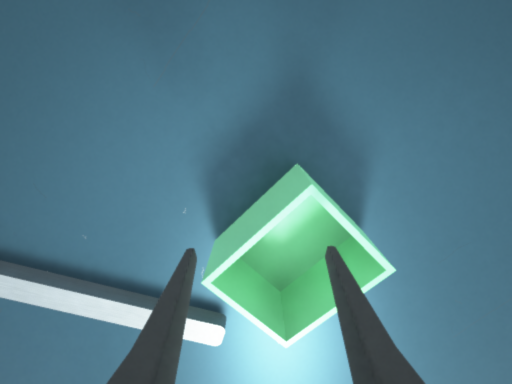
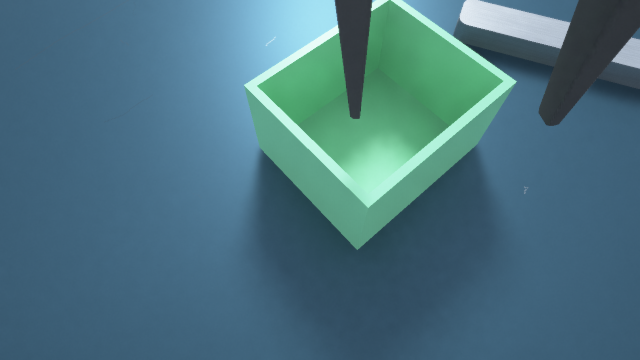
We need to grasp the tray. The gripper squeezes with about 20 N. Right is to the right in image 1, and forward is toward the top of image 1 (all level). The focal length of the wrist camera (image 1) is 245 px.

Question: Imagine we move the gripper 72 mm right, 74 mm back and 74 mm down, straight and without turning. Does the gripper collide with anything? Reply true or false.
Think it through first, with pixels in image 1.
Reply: Path of the gripper's tip: (260, 252) to (340, 277)
Height above the table: 70 mm to -4 mm
After 30 mm, a finger hits the tray at (229, 265).
Answer: true
